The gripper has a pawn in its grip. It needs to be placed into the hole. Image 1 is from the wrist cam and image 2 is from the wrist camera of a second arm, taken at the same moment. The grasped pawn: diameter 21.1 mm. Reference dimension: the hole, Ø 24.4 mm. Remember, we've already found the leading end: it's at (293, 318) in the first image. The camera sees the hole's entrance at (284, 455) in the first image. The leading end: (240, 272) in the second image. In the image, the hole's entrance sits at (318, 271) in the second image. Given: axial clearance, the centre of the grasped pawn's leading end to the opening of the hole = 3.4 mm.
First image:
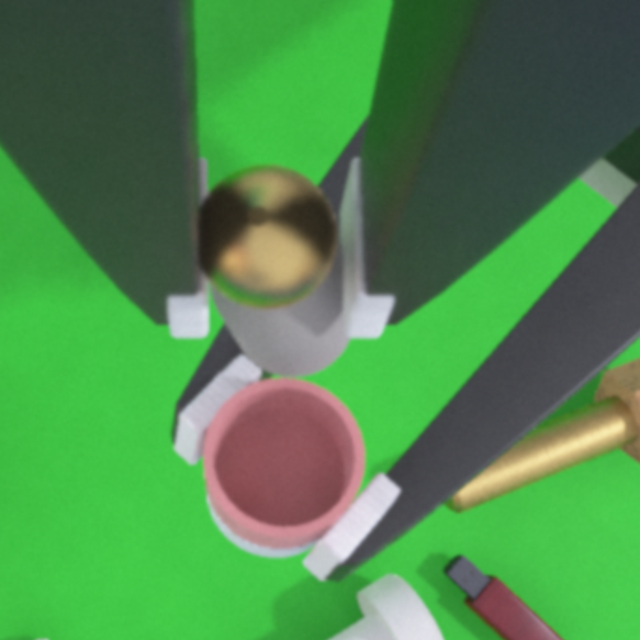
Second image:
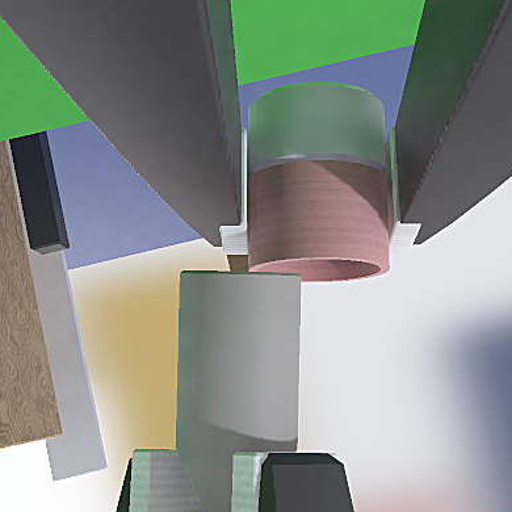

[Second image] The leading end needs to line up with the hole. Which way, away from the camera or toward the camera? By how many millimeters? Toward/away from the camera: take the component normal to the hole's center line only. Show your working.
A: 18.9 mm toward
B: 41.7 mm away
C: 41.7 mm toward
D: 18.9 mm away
Leading end at (240, 272), hole at (318, 271)
Gap along the axis ≈ 3.4 mm
Pushed straight in, it lands at (240, 252)
Its miss has a component of 19.1 px toward the camera
Scale that way ≈ 1.01 px/mm
Offset = 19.1 / 1.01 = 18.9 mm
Answer: D
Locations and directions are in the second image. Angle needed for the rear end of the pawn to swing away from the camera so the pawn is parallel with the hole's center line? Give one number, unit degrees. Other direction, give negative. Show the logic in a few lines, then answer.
If it were straight, the pawn would be seen about 80° from end-on
It's seen about 89° from end-on
Its rear end leans 89 - 80 = 9° away from the camera, so its leading end points toward the camera
Answer: -9
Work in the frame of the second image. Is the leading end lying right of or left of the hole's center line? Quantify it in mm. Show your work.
Leading end at (240, 272), hole at (318, 271)
Gap along the axis ≈ 3.4 mm
Pushed straight in, it lands at (240, 252)
Its miss has a component of 77.5 px left
Scale that way ≈ 5.37 px/mm
Offset = 77.5 / 5.37 = 14.4 mm
Answer: Left, 14.4 mm
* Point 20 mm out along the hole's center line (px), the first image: (291, 431)
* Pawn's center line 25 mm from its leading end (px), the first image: (282, 284)
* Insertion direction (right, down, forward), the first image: [-0.01, 0.28, 0.96]
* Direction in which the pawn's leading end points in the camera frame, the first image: [0.13, 0.18, 0.98]
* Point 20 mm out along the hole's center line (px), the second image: (320, 372)
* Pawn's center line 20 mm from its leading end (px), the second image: (238, 387)
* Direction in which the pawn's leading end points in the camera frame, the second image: [0.02, -1.00, 0.01]
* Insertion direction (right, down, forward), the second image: [-0.01, -0.98, 0.17]
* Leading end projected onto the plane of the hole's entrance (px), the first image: (292, 324)
